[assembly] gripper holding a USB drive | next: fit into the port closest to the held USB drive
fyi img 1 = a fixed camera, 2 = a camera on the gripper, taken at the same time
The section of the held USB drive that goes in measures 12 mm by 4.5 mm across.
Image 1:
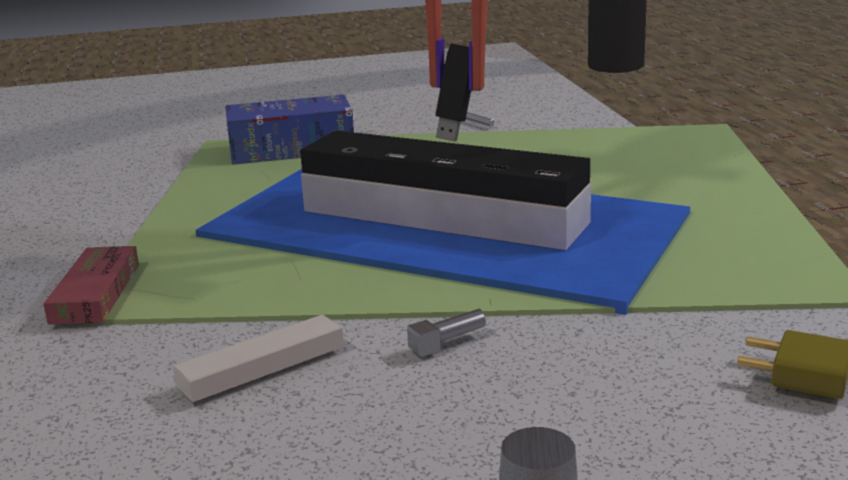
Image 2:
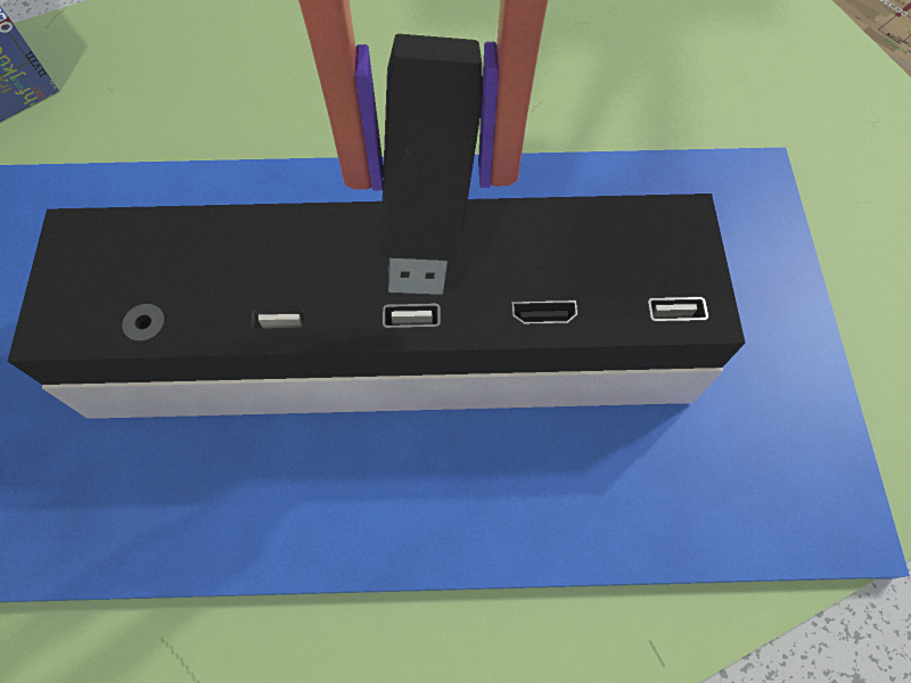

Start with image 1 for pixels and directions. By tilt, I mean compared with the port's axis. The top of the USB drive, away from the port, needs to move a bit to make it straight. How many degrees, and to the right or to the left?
13° to the left
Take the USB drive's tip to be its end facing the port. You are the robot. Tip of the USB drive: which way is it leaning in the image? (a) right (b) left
b
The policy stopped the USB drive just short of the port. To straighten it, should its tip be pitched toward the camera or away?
Its tip should be pitched away from the camera.
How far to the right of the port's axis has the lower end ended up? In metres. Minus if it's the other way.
0.002
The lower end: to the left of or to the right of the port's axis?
Right
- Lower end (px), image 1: [446, 139]
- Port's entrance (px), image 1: [444, 161]
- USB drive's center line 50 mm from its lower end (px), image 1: [462, 52]
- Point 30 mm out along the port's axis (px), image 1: [442, 111]
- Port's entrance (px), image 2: [411, 315]
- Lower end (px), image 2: [415, 286]
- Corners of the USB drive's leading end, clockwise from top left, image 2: [388, 278], [442, 281], [443, 295], [388, 292]
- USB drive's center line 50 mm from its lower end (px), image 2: [435, 71]
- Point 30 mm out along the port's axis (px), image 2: [403, 247]
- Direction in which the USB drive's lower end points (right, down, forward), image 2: [-0.10, 0.66, 0.75]
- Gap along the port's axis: 0.013 m
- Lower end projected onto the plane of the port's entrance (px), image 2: [418, 314]
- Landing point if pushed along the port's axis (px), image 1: [446, 161]
